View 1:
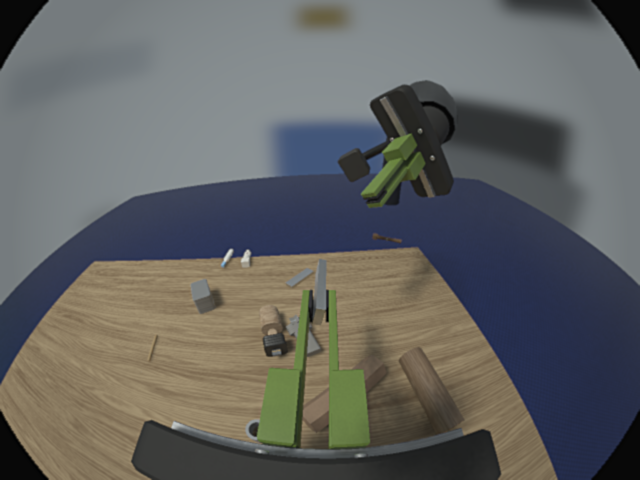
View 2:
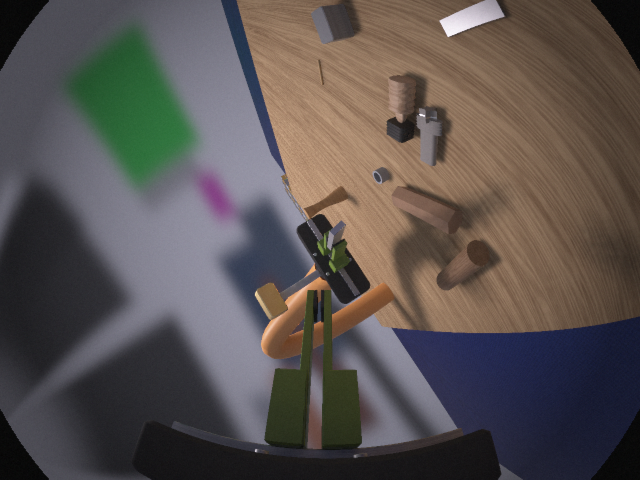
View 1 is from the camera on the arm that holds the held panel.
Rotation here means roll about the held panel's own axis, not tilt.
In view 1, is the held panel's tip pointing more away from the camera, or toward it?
Away
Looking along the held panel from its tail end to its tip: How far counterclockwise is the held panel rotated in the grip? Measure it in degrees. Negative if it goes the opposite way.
-12
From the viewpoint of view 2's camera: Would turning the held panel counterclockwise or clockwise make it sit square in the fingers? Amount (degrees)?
Clockwise, 12 degrees
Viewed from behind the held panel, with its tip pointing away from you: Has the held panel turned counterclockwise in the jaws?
No
